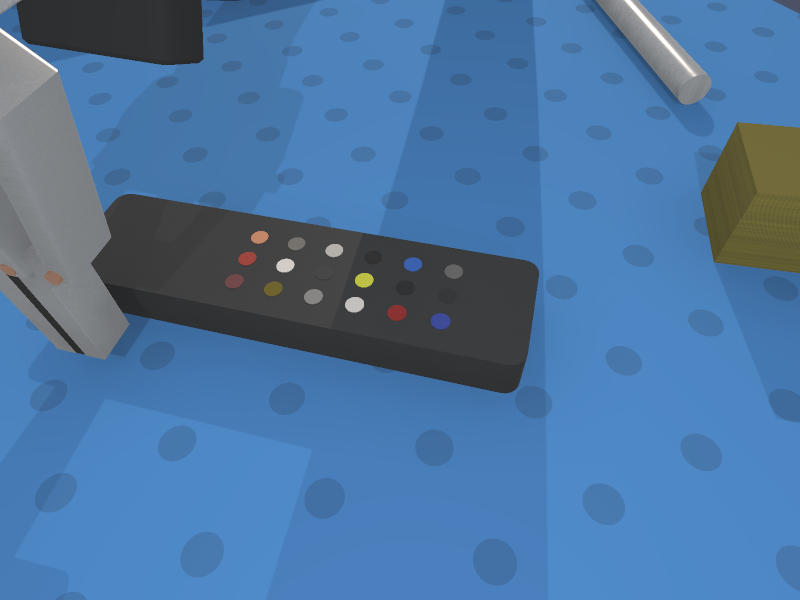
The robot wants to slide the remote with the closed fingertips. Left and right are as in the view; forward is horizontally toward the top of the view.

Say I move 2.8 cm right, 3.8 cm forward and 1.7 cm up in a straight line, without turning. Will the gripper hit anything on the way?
Yes.
